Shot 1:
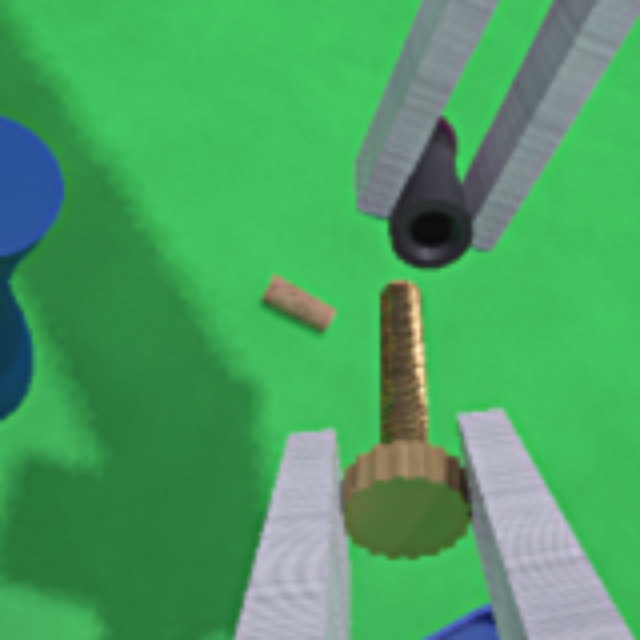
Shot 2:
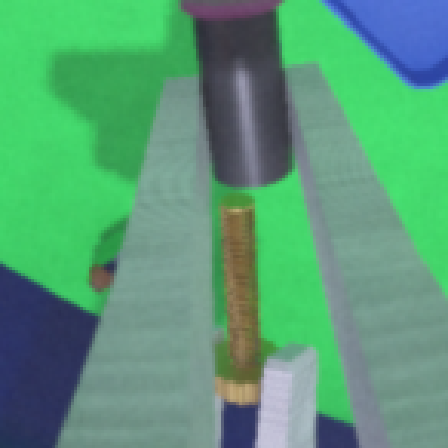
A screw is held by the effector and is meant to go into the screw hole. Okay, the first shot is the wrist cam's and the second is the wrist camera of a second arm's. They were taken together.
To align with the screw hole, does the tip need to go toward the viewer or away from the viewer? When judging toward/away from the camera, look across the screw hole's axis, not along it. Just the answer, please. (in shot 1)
Toward
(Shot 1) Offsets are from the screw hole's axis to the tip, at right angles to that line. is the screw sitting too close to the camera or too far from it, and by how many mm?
too far from the camera, 3.3 mm
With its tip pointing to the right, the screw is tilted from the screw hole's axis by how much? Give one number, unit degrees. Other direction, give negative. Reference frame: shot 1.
4
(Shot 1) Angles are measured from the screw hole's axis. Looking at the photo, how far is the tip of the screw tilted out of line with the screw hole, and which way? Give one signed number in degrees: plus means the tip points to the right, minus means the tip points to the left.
4°
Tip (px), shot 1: (400, 295)
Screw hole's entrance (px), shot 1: (431, 235)
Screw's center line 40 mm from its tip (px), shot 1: (406, 507)
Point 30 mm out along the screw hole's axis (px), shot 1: (459, 367)
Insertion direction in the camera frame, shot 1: [-0.10, -0.42, 0.90]
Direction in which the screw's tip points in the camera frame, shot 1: [-0.03, -0.43, 0.90]
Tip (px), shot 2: (236, 200)
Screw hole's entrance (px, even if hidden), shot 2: (253, 169)
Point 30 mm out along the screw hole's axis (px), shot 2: (271, 318)
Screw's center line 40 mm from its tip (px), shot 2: (246, 371)
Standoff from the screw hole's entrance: 8.7 mm
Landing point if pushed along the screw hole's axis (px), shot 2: (230, 154)
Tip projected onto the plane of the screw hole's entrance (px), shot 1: (395, 260)
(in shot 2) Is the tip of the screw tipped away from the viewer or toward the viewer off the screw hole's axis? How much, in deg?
Toward, 2 deg
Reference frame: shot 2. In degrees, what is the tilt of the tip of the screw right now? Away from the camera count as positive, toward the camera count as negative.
-2°
